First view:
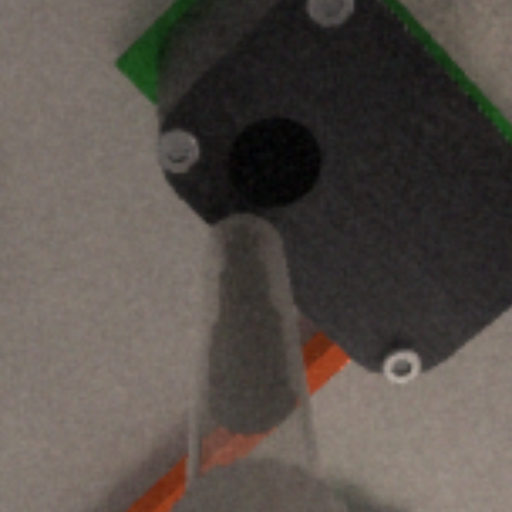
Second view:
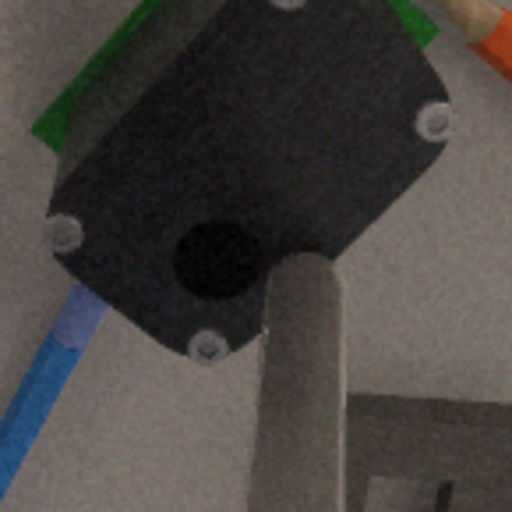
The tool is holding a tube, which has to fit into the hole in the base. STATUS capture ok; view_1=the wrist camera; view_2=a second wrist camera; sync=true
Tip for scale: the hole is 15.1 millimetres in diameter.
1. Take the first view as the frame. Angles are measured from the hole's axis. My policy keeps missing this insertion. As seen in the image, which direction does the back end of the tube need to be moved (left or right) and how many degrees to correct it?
Right, 2 degrees
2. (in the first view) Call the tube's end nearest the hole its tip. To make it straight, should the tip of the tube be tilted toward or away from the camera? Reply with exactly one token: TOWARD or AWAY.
TOWARD
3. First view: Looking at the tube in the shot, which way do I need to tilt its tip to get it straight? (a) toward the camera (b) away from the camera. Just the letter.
a
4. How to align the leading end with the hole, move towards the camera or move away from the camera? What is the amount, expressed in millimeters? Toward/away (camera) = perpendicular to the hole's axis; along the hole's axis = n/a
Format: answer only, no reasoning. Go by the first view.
Towards, 13.2 mm
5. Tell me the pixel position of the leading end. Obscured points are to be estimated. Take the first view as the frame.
[242, 252]
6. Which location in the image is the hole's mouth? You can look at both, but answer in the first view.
[274, 163]
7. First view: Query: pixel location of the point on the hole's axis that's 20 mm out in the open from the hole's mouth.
[288, 209]
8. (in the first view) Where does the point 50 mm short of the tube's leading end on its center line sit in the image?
[248, 363]
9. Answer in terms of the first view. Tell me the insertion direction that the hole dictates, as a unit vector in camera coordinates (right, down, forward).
[-0.02, -0.42, 0.91]
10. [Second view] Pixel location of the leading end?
[307, 284]
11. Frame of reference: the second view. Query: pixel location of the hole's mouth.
[217, 261]
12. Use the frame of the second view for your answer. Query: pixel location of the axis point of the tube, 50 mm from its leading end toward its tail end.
[293, 477]
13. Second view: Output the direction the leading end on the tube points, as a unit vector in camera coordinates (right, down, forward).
[0.12, -0.45, 0.88]
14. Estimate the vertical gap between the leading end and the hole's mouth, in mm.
1.1 mm
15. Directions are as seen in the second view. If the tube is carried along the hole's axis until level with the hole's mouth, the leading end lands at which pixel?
[306, 281]
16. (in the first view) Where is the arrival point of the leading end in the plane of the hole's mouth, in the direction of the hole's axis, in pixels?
[242, 249]
